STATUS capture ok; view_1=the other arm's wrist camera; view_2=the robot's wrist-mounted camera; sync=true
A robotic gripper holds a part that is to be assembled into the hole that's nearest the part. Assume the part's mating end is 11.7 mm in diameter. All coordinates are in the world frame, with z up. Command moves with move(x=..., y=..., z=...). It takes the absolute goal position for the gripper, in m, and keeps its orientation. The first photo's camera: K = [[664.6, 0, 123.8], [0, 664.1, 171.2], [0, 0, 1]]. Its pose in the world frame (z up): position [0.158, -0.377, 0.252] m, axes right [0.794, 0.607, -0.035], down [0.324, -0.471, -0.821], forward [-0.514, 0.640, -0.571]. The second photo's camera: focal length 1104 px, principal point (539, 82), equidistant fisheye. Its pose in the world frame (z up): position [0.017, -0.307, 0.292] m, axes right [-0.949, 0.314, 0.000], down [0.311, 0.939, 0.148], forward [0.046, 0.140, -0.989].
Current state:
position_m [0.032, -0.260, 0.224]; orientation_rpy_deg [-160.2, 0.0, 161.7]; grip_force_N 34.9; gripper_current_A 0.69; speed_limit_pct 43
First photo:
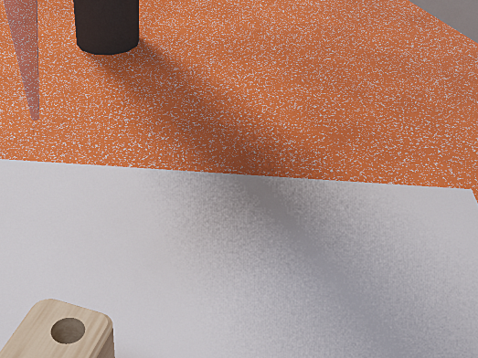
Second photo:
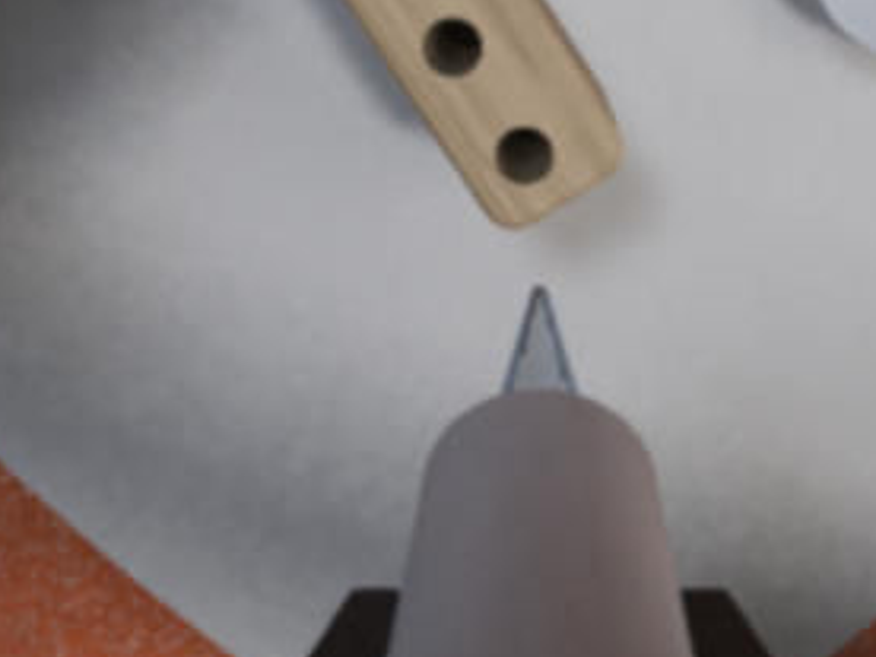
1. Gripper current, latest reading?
0.69 A
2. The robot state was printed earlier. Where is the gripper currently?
[0.032, -0.260, 0.224]
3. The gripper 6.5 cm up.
move(x=0.032, y=-0.260, z=0.289)
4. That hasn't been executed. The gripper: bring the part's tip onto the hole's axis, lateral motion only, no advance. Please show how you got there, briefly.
Now at [0.032, -0.260, 0.224]
Move by [0.003, 0.000, 0.000]
x: 0.032 + 0.003 = 0.035
y: -0.260 + 0.000 = -0.260
z: 0.224 + 0.000 = 0.224
=> move(x=0.035, y=-0.260, z=0.224)
